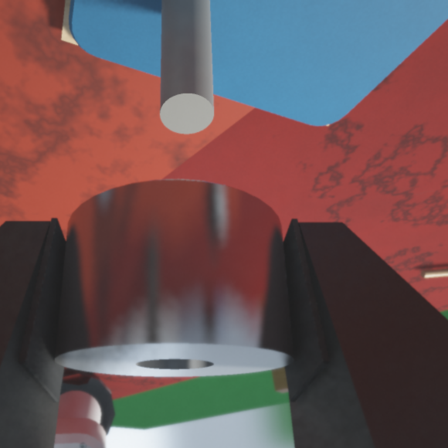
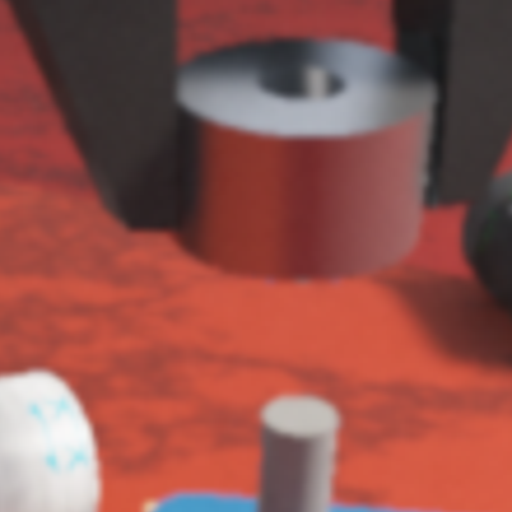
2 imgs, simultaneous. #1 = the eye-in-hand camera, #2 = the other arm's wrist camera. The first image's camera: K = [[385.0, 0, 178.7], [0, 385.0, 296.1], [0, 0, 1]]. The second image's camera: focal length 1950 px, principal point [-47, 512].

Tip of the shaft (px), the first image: [186, 114]
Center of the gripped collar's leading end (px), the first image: [174, 239]
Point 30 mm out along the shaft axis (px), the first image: [188, 248]
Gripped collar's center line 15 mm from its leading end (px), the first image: [174, 323]
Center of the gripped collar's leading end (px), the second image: [291, 226]
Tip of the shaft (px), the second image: [299, 415]
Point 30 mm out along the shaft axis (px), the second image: [315, 235]
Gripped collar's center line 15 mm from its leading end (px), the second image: [298, 128]
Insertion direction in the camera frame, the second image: [0.03, 0.83, 0.56]
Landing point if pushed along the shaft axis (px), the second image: [277, 405]
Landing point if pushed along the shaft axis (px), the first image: [175, 101]

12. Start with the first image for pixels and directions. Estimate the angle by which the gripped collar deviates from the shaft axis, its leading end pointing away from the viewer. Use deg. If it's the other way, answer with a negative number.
0

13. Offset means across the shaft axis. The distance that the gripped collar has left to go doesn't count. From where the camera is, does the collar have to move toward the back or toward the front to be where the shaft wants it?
back

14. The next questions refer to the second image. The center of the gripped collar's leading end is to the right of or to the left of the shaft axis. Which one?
Left

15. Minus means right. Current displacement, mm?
3 mm

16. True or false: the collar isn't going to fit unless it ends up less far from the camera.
True

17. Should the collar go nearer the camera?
Yes
